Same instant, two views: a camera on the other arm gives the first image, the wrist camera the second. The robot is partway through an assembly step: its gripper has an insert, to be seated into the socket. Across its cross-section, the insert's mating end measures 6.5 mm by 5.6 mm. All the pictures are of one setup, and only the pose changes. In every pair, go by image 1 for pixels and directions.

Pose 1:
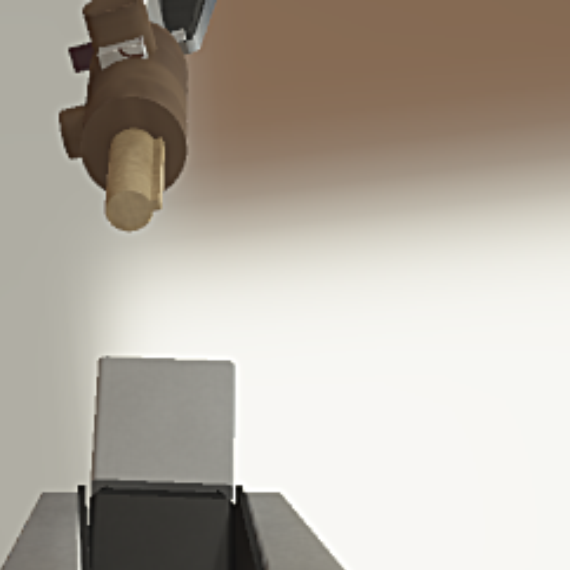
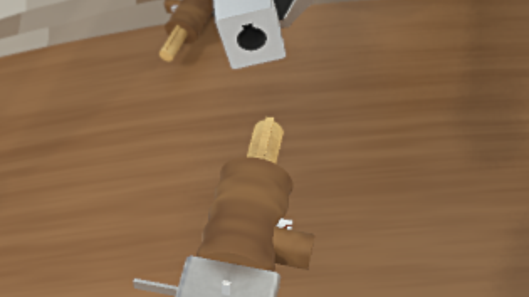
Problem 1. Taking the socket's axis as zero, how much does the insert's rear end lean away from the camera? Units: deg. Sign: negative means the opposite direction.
16
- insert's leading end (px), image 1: (129, 211)
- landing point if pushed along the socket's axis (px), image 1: (119, 389)

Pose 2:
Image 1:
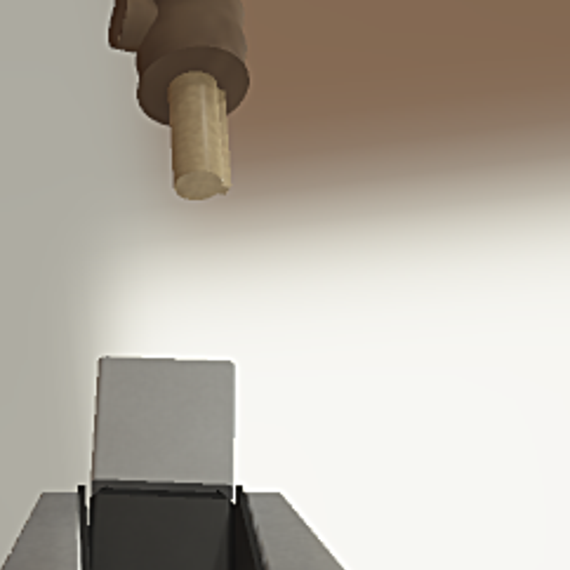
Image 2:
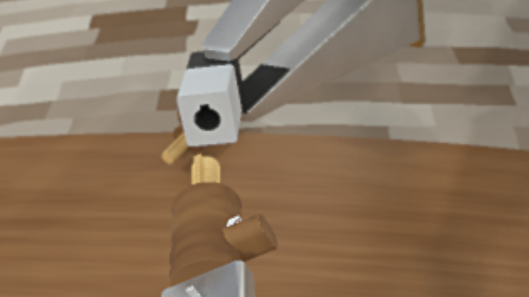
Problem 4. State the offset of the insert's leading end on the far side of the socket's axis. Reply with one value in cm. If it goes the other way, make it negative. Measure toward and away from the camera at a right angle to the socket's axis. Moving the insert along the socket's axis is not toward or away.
-0.3
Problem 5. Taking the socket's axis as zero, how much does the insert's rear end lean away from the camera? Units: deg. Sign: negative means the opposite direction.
-6
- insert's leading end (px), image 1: (198, 185)
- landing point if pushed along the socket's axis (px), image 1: (194, 376)

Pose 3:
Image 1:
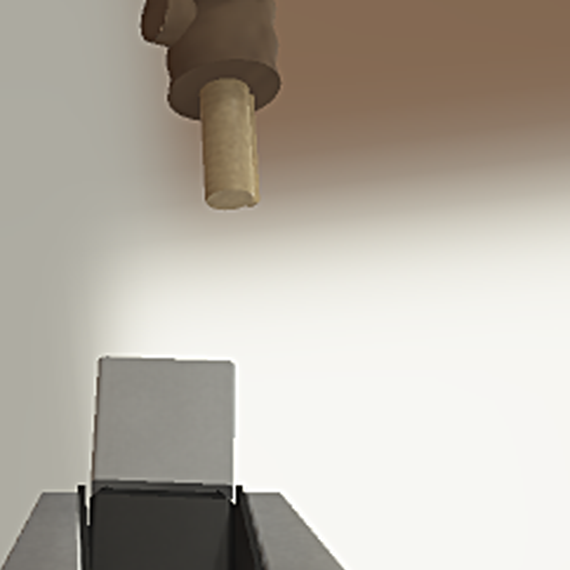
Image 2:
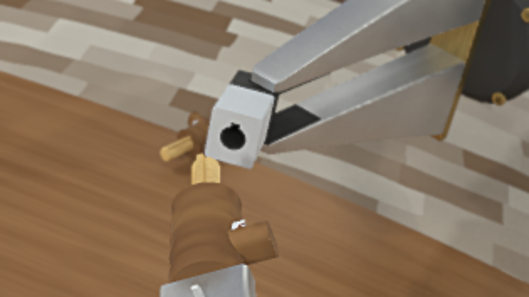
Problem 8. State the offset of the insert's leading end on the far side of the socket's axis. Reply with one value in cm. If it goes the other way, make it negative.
0.1
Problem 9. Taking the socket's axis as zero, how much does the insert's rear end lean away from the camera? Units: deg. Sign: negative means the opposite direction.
-17
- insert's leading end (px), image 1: (229, 199)
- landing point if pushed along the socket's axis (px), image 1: (227, 396)

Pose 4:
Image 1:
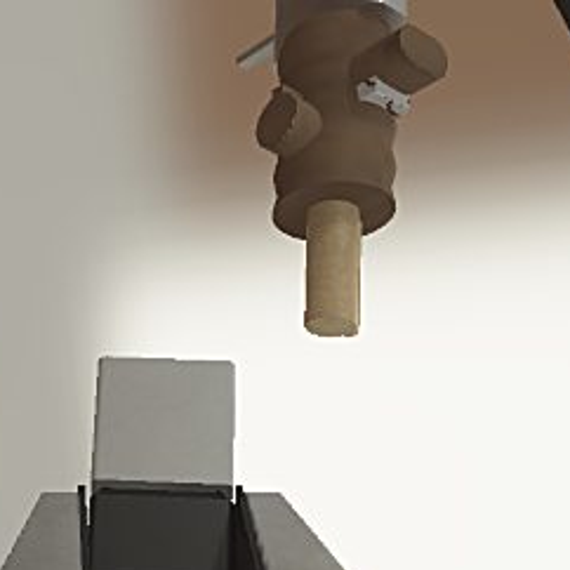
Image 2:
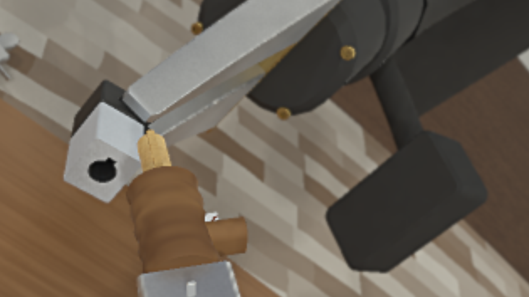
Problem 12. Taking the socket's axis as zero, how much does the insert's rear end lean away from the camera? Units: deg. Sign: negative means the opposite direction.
-13
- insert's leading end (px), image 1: (330, 327)
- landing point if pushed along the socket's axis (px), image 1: (332, 394)
